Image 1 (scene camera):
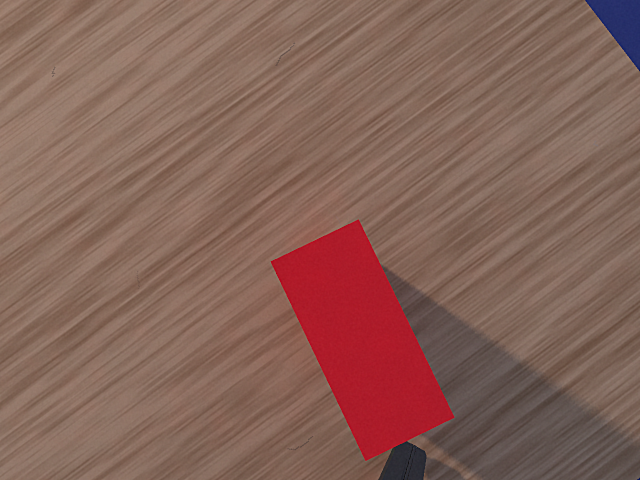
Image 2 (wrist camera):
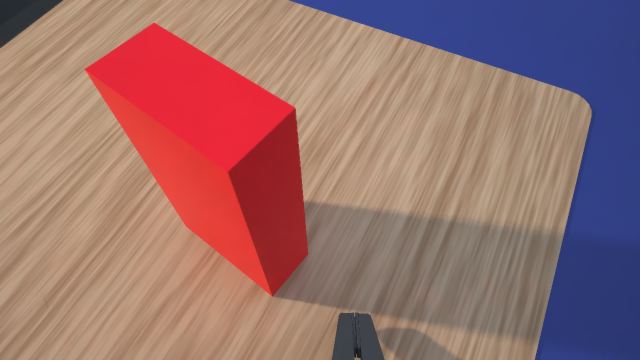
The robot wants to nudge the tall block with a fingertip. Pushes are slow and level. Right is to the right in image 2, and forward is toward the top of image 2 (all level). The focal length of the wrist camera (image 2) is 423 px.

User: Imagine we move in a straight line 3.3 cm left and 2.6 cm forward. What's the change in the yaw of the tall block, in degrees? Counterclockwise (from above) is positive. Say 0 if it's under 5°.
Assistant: 0
